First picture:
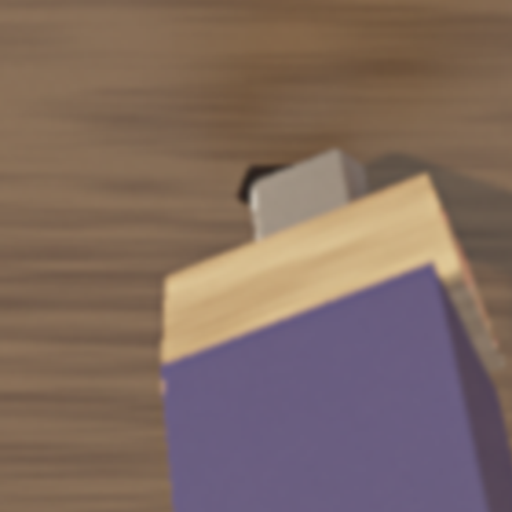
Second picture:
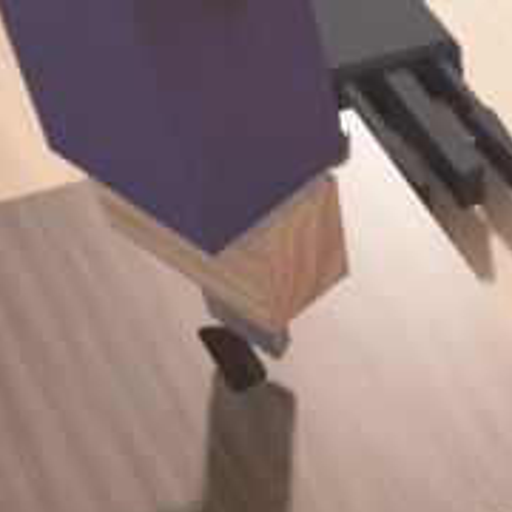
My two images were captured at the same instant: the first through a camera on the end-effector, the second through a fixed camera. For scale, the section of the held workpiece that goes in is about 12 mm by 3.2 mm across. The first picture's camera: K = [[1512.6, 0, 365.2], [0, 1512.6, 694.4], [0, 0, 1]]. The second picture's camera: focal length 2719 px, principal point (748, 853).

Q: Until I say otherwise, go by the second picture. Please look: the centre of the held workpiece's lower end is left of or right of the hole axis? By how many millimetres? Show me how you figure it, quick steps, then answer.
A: Tip at (253, 330), hole at (233, 355)
Gap along the axis ≈ 2.7 mm
Pushed straight in, it lands at (257, 350)
Its miss has a component of 23.9 px right
Scale that way ≈ 9.01 px/mm
Offset = 23.9 / 9.01 = 2.7 mm
Answer: 2.7 mm right

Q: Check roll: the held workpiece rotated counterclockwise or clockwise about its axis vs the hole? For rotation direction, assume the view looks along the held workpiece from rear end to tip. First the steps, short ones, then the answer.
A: Across its tip, its midline runs from (243, 338) to (263, 322)
Matched to the hole, that would run from (241, 335) to (266, 325)
So it's rolled about 22° counterclockwise
Answer: Counterclockwise

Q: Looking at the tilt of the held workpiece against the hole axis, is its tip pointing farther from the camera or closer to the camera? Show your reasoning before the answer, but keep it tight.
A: Tip at (253, 330)
30 mm back along its center line: (190, 124)
If it were straight, that would be at (214, 91)
The difference has a component of 25.2 px closer to the camera
At about 5.19 px/mm, that's 25.2 / 5.19 = 4.9 mm
Its rear end leans asin(4.9 / 30) = 9° that way, so its tip points farther from the camera
Answer: Farther

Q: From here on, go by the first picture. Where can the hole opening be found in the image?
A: (302, 184)

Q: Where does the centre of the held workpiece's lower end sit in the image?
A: (302, 176)

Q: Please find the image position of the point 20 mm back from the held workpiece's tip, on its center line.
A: (326, 326)

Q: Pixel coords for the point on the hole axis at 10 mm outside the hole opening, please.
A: (299, 244)

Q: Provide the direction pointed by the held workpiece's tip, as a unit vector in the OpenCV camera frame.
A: [-0.13, -0.86, 0.49]

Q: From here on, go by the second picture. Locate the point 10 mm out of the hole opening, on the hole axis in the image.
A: (221, 281)

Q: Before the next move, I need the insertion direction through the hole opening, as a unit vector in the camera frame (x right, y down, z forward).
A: [0.00, 0.68, 0.73]

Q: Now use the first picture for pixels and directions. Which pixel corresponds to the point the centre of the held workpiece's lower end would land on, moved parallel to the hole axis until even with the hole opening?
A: (302, 161)

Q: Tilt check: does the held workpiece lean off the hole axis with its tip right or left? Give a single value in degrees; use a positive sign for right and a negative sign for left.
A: -8

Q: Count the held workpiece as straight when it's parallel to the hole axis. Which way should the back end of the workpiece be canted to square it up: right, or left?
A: It should be canted left.
